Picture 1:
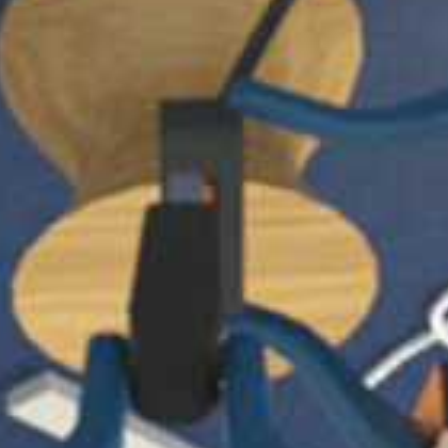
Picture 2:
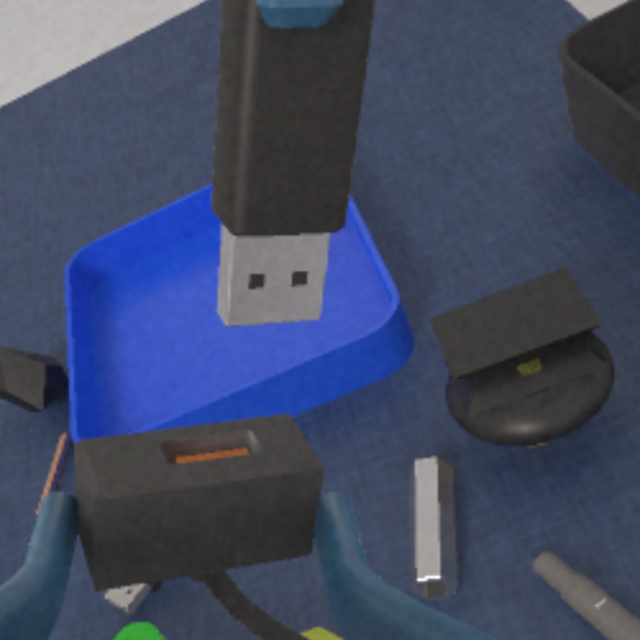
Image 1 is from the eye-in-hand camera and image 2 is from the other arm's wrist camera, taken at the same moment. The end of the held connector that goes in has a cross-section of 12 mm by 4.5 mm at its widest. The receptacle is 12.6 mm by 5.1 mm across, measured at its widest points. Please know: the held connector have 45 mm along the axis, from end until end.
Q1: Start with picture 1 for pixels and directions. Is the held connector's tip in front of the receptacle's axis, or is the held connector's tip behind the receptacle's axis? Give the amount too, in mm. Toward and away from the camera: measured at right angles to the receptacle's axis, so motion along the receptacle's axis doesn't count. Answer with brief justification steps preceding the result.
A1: Picture 1: tip at (186, 216), receptacle at (202, 217)
Picture 2: tip at (268, 316), receptacle at (210, 446)
Let g be the gap along the axis, d the offset away from picture 1's camera, and s the offset to the right in picture 1
s ≈ -2.3 mm
In picture 1 it looks -0.3 mm out along the axis: 0.39 g + 0.92 d + 0.02 s = -0.3
In picture 2 it looks 16.4 mm out along the axis: 0.81 g - 0.21 d - 0.54 s = 16.4
Solving: g = 16.8 mm, d = -7.4 mm
=> in front, 7.4 mm
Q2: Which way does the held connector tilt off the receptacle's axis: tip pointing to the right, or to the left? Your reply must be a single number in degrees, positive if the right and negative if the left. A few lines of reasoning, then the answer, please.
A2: Tip at (186, 216)
30 mm back along its center line: (177, 317)
If it were straight, that would be at (190, 321)
The difference has a component of 12.7 px to the left
At about 9.04 px/mm, that's 12.7 / 9.04 = 1.4 mm
Its tail end leans asin(1.4 / 30) = 3° that way, so its tip points to the right
=> 3
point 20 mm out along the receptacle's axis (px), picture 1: (206, 275)
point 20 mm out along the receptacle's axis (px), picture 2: (220, 307)
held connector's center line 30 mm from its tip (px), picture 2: (292, 54)
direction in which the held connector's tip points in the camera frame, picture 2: [-0.04, 0.83, 0.55]
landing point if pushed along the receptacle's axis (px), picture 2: (256, 429)
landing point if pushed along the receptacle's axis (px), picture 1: (184, 172)
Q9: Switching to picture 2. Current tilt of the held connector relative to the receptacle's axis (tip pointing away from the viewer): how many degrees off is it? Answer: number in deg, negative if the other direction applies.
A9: -3
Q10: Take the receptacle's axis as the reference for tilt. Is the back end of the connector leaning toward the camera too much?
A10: No
